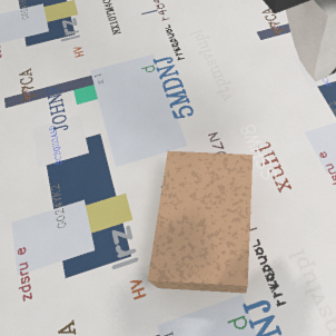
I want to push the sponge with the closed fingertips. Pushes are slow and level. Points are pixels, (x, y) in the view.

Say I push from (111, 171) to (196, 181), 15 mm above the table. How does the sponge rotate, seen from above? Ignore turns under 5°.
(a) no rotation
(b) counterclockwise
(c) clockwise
c
